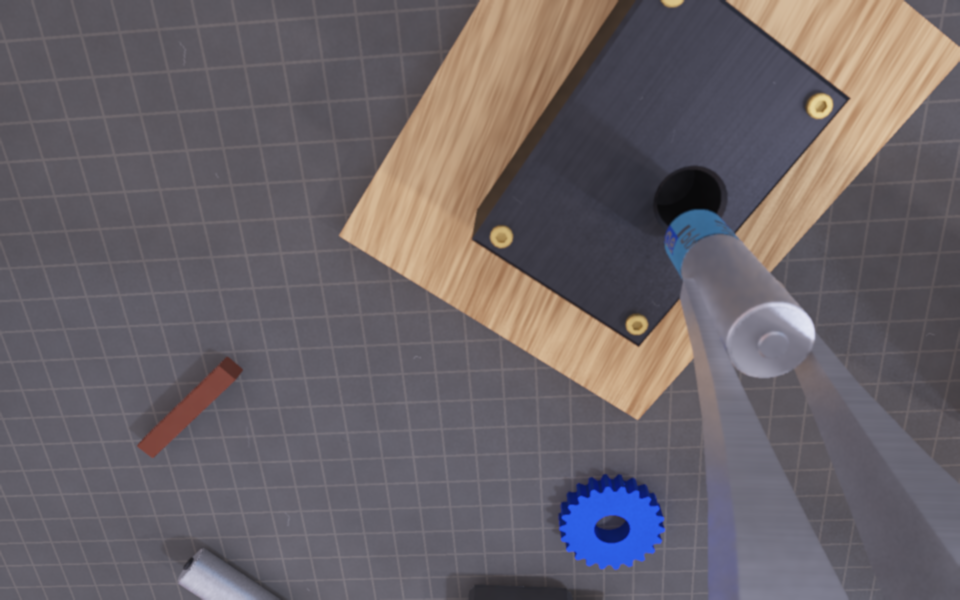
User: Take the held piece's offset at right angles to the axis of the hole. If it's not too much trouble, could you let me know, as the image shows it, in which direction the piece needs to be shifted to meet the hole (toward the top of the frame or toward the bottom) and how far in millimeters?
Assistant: Toward the top of the frame, 6 mm

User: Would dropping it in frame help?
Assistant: No

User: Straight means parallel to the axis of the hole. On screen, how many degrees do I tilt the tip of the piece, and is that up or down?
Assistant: 3°, down
